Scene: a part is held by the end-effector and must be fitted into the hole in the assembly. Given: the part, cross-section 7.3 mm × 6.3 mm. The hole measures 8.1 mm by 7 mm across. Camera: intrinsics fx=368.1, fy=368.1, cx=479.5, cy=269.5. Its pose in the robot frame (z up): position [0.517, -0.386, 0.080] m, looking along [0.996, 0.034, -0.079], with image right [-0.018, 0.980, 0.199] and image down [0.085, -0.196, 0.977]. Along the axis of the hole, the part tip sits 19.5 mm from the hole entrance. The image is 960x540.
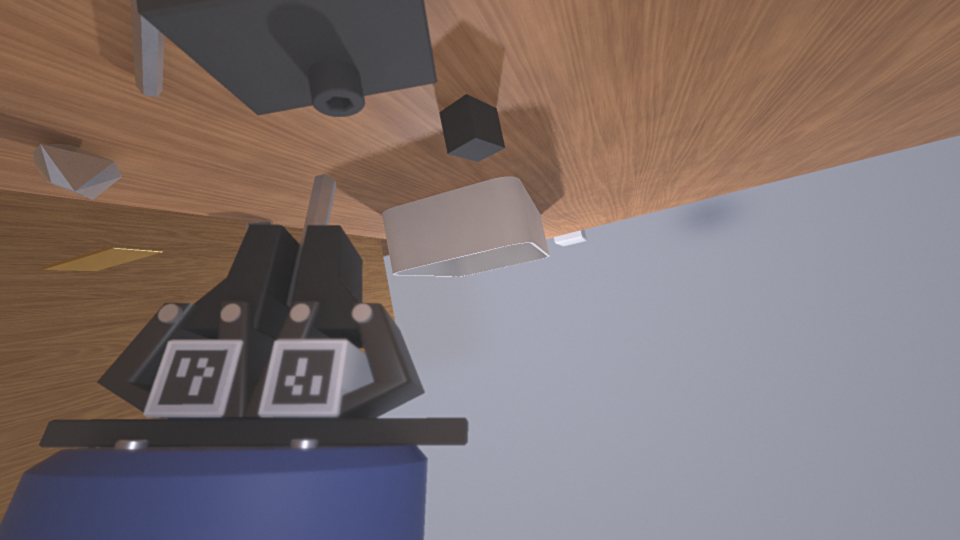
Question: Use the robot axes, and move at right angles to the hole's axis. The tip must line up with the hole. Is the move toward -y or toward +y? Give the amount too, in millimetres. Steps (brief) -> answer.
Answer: Move to the right ≈ 8.3 mm, along [0.29, 0.96, 0.00]
Move further from the camera ≈ -12.8 mm, along [0.96, -0.29, 0.00]
y: 8.3 × 0.96 + -12.8 × -0.29 = 11.7 mm
Answer: +y, 11.7 mm
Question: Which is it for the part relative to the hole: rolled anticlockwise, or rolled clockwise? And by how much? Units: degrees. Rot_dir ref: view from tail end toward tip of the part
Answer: clockwise, 13°
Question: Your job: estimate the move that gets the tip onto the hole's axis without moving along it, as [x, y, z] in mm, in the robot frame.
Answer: [-9.9, 11.6, 0.0]
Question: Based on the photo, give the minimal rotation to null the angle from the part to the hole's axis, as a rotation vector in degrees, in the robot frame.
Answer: [-11, 20, 0]
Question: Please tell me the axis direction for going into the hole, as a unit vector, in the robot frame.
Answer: [0.00, 0.00, -1.00]
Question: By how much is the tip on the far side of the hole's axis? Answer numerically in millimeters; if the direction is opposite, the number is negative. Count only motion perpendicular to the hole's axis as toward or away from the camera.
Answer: 12.8
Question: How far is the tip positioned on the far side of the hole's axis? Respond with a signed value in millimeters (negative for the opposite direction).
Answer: 12.8
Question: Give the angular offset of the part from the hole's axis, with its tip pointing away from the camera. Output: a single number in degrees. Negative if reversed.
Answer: 16
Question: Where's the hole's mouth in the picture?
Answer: [339, 104]
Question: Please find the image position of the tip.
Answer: [326, 179]
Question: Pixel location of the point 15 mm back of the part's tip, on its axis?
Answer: [318, 217]
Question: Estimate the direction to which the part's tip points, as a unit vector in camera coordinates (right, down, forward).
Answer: [0.00, -0.91, 0.41]
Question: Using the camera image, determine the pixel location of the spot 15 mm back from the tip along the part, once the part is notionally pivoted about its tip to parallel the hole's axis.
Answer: [333, 222]
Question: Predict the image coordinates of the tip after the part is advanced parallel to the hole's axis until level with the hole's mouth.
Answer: [316, 125]
